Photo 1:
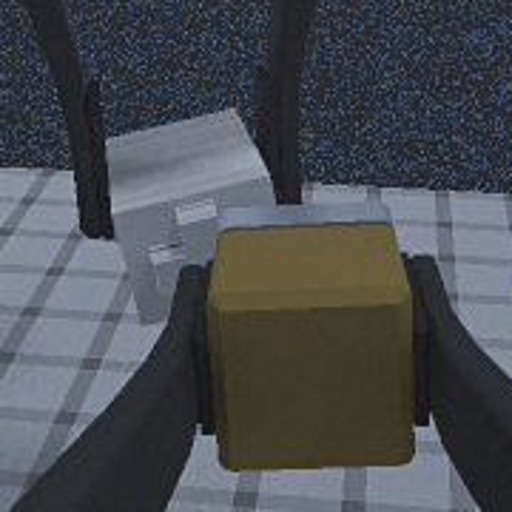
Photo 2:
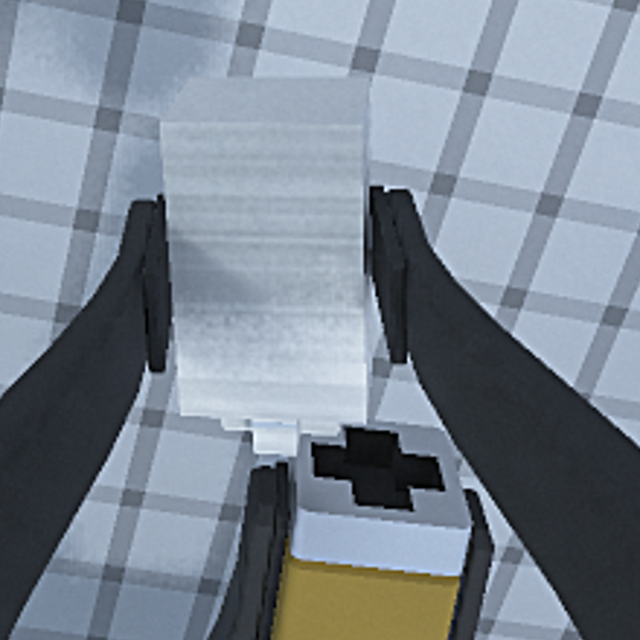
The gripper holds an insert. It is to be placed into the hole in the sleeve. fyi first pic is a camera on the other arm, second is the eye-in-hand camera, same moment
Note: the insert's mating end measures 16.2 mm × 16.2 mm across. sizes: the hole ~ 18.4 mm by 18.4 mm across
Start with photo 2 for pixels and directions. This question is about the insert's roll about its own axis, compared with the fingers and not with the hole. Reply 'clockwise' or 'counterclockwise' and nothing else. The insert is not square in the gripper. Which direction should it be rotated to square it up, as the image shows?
counterclockwise
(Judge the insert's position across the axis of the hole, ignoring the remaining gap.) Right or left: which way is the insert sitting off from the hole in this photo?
left
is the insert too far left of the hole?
yes
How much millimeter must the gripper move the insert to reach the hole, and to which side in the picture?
14 mm to the right
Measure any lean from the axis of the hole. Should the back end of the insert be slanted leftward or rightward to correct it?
It should be slanted rightward.
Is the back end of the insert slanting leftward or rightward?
It slants leftward.
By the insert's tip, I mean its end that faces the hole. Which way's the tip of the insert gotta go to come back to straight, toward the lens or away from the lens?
Toward
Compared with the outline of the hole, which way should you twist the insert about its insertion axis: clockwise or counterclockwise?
Twist it counterclockwise.
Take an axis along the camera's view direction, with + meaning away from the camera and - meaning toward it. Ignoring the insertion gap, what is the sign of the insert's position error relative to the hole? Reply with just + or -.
-
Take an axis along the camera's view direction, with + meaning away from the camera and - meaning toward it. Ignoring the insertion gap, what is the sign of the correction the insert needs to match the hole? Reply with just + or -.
+
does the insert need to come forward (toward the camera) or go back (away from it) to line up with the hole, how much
back, 3 mm
